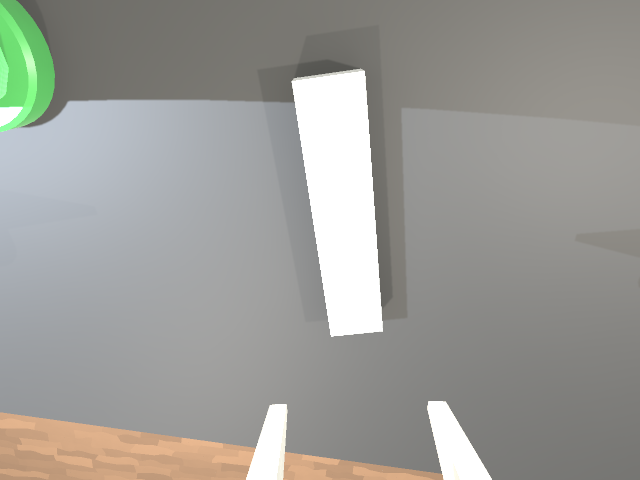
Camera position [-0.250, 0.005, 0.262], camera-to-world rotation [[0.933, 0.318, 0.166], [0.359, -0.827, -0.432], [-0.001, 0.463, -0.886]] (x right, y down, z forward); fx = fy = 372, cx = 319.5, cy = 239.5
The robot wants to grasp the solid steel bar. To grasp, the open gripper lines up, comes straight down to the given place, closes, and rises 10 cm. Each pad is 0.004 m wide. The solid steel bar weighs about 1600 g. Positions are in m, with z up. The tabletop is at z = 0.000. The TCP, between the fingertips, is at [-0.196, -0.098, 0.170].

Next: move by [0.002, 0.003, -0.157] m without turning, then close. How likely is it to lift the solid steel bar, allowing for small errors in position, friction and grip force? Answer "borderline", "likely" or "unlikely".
borderline
